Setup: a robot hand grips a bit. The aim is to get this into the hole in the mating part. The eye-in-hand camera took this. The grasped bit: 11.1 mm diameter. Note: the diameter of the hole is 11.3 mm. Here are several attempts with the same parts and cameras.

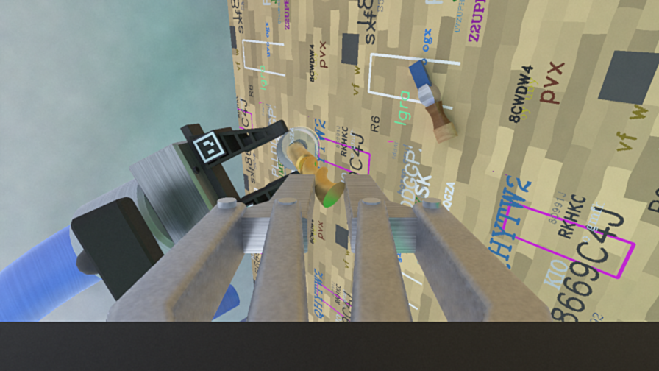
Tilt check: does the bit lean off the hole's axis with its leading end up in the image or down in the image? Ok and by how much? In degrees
up, 3 deg
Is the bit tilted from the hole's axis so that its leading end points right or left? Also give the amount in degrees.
left, 13 deg
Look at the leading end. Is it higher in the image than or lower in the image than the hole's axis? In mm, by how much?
0 mm
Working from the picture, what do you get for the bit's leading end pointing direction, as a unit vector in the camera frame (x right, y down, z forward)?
[-0.22, -0.24, 0.94]

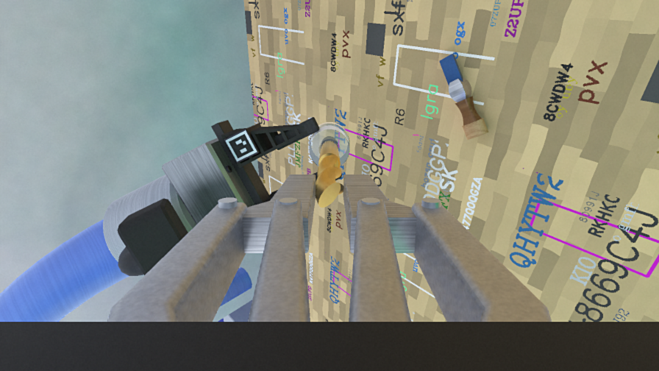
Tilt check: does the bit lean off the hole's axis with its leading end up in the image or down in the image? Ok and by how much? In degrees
0 deg
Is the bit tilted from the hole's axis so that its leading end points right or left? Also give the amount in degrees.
0 deg
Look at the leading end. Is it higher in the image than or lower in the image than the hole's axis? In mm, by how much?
0 mm
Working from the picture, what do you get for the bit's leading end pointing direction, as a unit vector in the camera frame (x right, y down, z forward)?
[0.00, -0.25, 0.97]

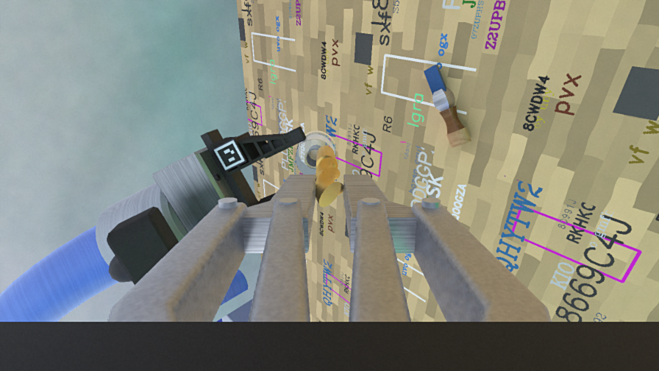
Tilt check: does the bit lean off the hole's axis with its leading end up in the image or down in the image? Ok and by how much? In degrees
down, 2 deg
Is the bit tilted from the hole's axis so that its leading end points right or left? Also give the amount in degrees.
left, 2 deg
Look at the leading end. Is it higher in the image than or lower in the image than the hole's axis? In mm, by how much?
higher, 4 mm
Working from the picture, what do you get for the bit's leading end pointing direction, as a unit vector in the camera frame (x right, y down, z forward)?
[-0.03, -0.23, 0.97]

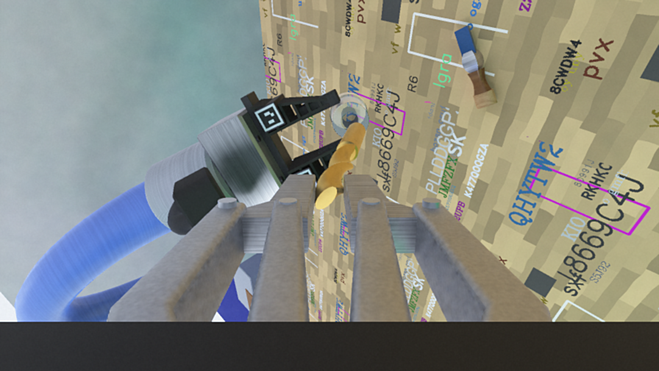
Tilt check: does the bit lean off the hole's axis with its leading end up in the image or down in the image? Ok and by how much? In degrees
0 deg
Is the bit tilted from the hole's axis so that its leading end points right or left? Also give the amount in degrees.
right, 10 deg
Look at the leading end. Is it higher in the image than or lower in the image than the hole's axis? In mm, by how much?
0 mm
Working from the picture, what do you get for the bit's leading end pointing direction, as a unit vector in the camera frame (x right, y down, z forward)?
[0.18, -0.38, 0.91]

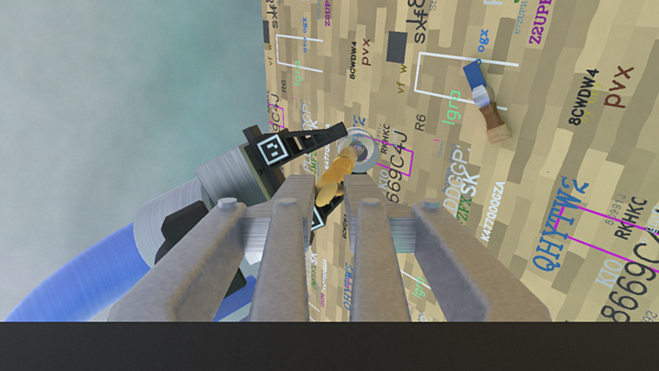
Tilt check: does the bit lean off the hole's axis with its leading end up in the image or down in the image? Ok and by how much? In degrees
0 deg
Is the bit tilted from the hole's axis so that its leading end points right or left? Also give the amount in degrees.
right, 8 deg
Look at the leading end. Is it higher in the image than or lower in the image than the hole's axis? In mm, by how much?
0 mm
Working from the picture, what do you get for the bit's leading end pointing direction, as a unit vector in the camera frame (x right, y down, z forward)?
[0.13, -0.22, 0.97]
